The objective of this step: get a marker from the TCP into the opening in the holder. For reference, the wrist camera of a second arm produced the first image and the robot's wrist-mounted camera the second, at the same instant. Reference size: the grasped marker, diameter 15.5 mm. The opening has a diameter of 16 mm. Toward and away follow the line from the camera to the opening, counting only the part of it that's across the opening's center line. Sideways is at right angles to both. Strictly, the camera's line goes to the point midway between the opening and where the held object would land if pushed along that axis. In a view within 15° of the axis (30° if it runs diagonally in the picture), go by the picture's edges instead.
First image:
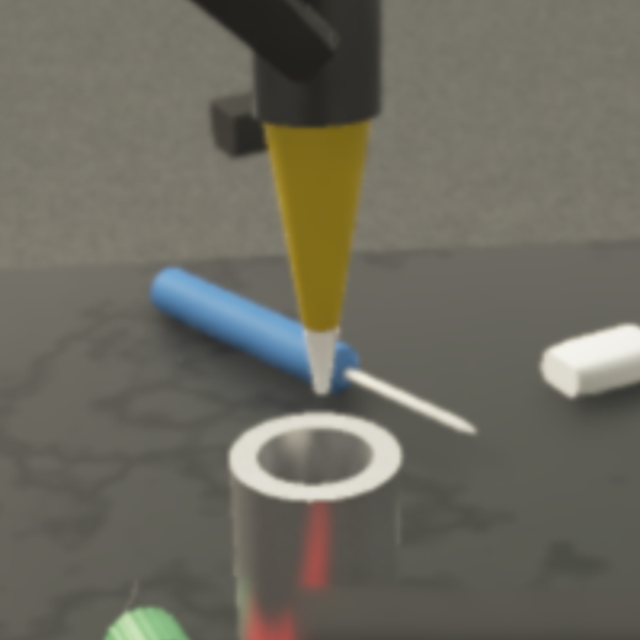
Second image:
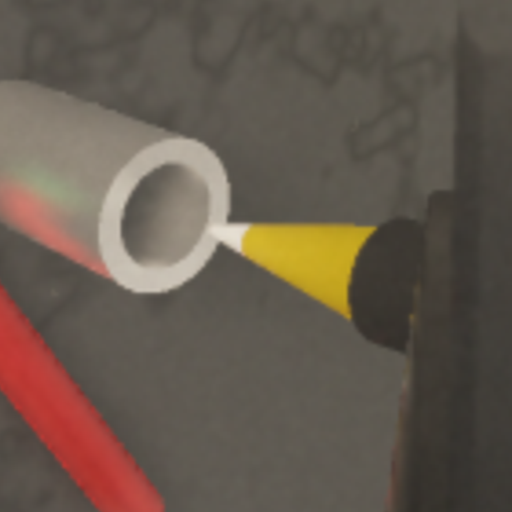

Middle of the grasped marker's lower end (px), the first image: (322, 391)
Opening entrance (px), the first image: (315, 455)
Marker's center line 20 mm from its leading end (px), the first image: (319, 240)
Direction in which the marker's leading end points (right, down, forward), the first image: [0.05, 0.86, 0.50]
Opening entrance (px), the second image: (166, 215)
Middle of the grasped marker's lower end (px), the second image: (213, 229)
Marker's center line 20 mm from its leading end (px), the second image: (308, 256)
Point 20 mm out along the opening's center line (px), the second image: (256, 255)
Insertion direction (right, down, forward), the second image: [-0.73, -0.17, 0.67]
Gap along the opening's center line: 9.5 mm
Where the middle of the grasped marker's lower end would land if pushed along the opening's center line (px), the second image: (172, 212)
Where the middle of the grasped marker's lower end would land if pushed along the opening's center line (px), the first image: (322, 454)
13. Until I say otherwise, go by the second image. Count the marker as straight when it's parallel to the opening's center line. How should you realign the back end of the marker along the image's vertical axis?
Tilt it down
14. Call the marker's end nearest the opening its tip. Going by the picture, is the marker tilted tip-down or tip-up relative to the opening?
tip-down
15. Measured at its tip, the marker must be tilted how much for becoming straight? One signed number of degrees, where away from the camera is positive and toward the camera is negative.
-4°
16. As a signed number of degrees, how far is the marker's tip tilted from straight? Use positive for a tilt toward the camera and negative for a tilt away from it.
-4°
